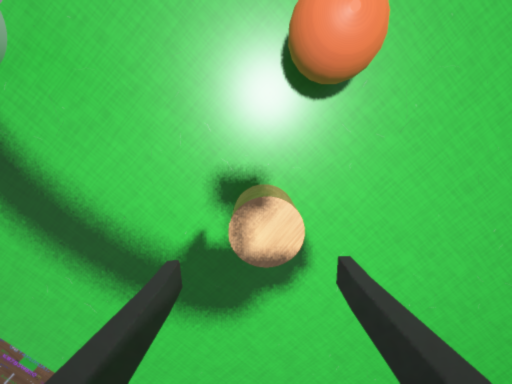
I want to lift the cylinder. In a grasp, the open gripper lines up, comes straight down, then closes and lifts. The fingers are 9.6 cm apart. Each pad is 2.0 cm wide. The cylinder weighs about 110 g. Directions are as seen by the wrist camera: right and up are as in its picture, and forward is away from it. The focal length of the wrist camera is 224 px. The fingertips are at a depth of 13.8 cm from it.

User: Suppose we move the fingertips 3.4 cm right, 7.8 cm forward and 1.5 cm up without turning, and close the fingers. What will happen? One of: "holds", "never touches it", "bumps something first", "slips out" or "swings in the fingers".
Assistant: bumps something first

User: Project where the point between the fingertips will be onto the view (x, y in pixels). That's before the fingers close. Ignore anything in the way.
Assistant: (293, 227)

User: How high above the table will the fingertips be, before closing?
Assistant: 3.6 cm

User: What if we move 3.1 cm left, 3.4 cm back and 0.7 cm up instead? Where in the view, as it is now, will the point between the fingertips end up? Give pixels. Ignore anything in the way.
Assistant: (194, 284)

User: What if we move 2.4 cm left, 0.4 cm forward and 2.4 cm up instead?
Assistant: (221, 231)

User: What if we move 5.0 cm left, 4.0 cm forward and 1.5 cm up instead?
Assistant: (195, 235)

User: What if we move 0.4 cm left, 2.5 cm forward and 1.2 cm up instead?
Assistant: (253, 243)

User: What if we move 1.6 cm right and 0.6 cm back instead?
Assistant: (286, 276)

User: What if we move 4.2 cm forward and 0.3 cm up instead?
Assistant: (258, 249)

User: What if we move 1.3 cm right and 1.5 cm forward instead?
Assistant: (277, 264)

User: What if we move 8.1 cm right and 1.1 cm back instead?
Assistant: (401, 279)
